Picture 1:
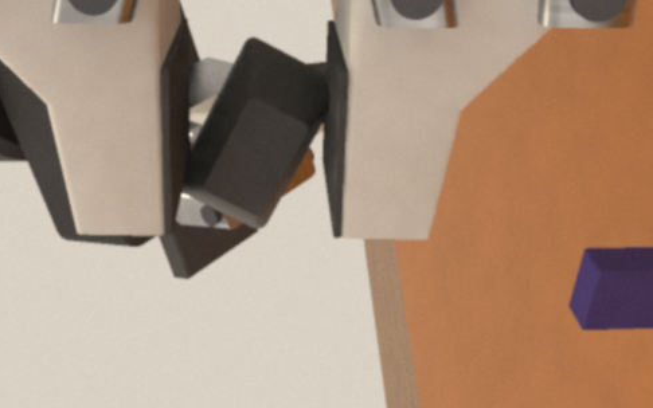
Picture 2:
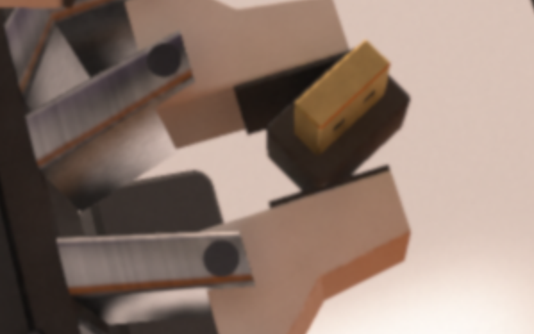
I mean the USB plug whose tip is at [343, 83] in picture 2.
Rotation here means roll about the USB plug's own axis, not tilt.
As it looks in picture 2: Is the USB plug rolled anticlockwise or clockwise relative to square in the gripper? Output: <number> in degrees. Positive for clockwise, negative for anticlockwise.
-27
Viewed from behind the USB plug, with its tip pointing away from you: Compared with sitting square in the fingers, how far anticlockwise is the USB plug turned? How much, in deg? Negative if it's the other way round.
-27
